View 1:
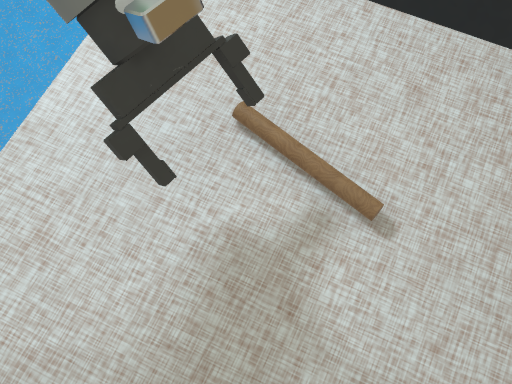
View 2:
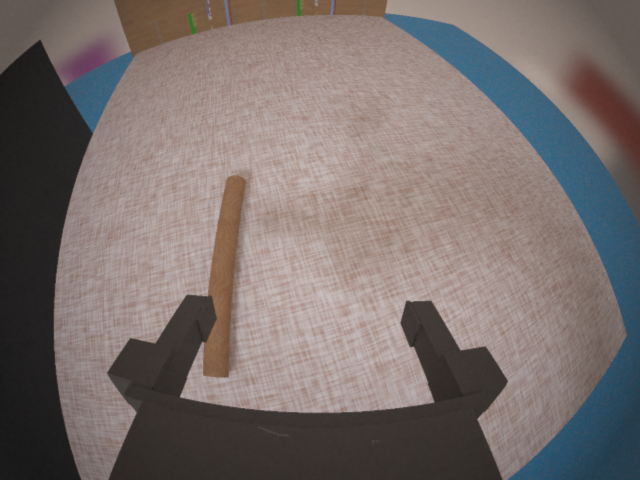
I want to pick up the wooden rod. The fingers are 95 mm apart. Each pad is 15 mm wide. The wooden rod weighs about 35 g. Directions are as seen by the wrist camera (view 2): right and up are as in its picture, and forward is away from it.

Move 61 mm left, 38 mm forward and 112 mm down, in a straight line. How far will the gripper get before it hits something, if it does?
About 122 mm

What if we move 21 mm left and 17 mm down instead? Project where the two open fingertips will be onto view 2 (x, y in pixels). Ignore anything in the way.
[182, 333] and [360, 344]

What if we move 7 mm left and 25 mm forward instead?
[220, 296] and [379, 301]
